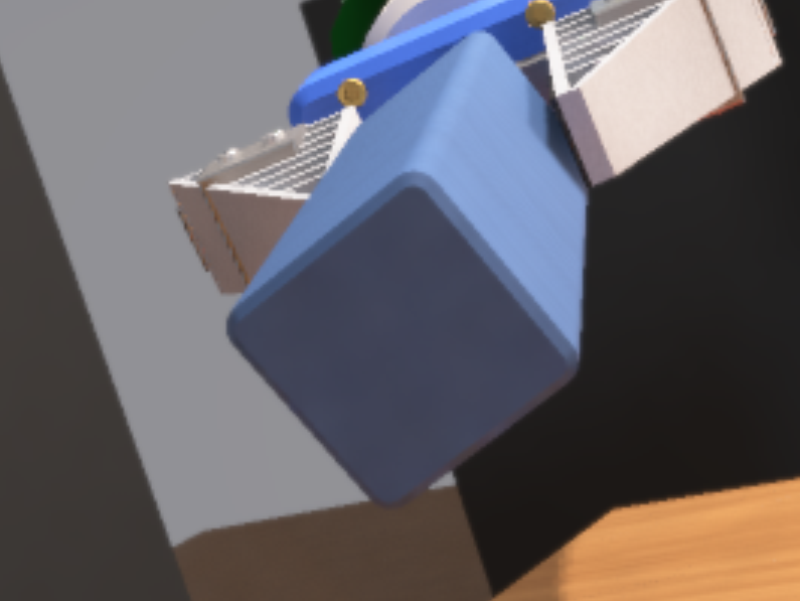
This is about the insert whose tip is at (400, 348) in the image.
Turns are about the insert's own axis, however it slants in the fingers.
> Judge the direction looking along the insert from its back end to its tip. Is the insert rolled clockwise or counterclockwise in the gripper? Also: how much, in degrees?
clockwise, 16°
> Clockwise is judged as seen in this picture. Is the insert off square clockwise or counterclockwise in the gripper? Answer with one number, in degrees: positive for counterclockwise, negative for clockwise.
16
